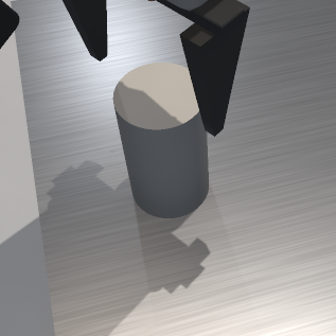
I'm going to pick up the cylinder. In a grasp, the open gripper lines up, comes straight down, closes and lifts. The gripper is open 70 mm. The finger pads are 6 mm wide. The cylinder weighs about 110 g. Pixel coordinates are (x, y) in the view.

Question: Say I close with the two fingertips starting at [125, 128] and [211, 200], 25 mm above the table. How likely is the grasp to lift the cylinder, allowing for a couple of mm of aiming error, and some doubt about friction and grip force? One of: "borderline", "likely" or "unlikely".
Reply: likely
